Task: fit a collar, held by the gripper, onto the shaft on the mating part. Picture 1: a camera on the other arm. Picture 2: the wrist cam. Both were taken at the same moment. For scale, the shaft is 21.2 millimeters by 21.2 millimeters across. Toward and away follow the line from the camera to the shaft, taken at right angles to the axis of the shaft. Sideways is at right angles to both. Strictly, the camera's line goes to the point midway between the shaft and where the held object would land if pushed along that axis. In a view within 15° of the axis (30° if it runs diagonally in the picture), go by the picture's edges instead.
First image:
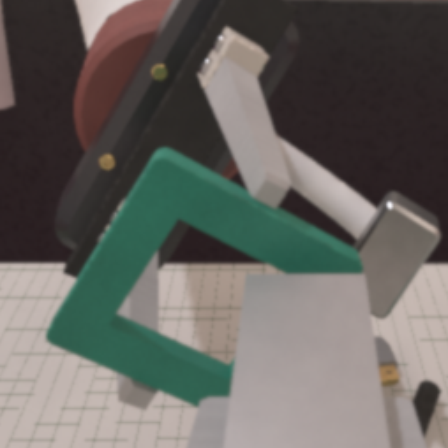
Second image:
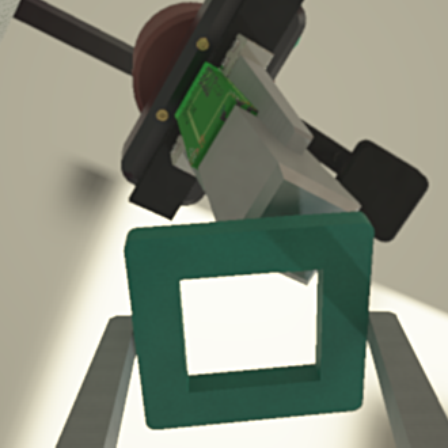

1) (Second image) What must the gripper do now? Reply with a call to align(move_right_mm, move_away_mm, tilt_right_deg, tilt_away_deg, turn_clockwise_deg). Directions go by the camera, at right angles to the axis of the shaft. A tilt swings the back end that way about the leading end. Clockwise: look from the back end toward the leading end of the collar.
align(15.6, -11.3, 6, 0, 34)
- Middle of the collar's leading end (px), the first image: (205, 303)
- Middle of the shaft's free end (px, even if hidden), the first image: (305, 314)
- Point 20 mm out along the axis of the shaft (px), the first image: (304, 254)
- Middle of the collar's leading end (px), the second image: (250, 317)
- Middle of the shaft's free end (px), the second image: (296, 231)
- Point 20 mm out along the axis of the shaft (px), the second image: (332, 289)
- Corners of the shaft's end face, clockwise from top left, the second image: (284, 178), (352, 214), (307, 281), (239, 250)
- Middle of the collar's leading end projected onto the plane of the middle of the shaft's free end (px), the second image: (247, 306)
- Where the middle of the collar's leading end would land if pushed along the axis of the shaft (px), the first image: (202, 315)
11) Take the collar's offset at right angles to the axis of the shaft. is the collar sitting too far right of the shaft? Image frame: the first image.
no
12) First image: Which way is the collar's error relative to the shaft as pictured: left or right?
Left
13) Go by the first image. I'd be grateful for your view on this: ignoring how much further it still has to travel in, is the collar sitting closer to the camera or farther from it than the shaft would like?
farther
